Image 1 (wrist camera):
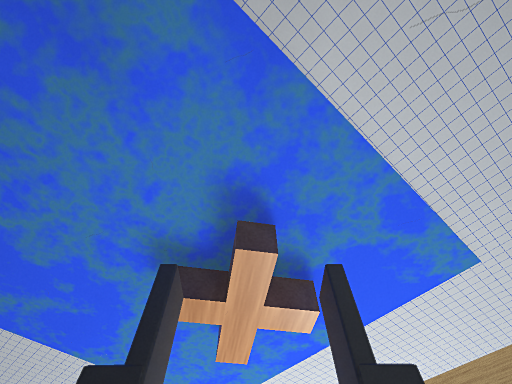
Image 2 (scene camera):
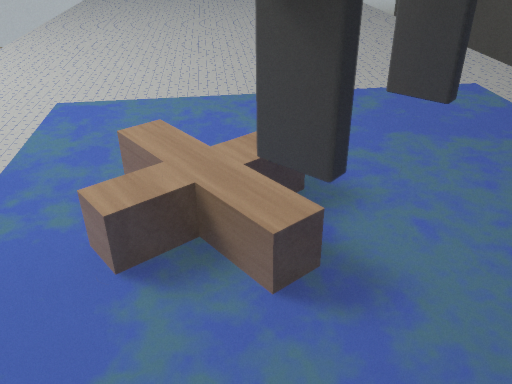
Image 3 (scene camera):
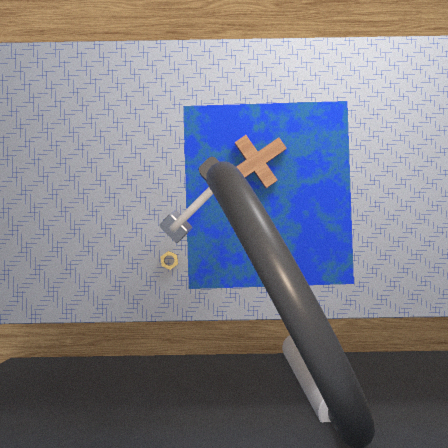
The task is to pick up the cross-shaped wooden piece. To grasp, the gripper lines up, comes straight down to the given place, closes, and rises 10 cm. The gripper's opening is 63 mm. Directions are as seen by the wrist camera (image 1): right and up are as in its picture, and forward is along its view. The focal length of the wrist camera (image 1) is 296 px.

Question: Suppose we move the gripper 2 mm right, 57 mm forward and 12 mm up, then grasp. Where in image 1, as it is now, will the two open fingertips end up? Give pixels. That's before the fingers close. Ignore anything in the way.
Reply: (206, 235) and (305, 235)

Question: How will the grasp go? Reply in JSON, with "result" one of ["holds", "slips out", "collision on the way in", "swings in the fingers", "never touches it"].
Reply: {"result": "holds"}
